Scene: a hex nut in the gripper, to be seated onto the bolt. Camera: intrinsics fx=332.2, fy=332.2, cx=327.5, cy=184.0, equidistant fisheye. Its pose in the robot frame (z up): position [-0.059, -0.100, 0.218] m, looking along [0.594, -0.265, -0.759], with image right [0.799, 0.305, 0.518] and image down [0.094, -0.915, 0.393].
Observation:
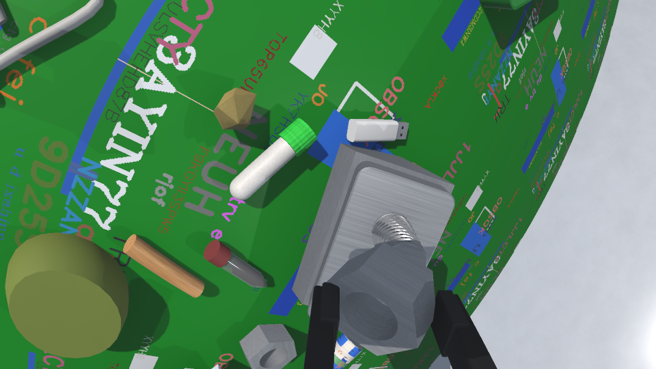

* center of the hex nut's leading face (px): (391, 286)
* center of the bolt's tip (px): (404, 265)
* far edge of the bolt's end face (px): (409, 283)
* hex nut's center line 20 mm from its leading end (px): (369, 316)
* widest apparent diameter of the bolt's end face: 46 px
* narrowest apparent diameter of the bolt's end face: 39 px
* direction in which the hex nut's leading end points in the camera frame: [0.56, -0.35, 0.75]
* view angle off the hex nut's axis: 46°
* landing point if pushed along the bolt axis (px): (386, 266)
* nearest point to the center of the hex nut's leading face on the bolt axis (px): (411, 285)
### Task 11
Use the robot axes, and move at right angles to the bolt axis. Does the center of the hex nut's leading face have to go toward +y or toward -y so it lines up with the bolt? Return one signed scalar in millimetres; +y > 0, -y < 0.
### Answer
+2.9
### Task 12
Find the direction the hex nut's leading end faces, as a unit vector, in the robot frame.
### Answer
[0.86, 0.30, -0.42]
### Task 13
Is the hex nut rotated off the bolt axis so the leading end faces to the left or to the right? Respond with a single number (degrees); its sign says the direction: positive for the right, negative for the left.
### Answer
+33
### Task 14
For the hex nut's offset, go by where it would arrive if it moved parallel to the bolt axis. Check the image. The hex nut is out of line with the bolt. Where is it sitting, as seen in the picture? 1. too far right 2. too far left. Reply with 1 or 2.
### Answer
2
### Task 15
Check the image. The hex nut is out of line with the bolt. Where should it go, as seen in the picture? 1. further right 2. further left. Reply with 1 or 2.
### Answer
1
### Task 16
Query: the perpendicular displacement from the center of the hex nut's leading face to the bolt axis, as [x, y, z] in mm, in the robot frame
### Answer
[6.4, 2.9, 4.5]
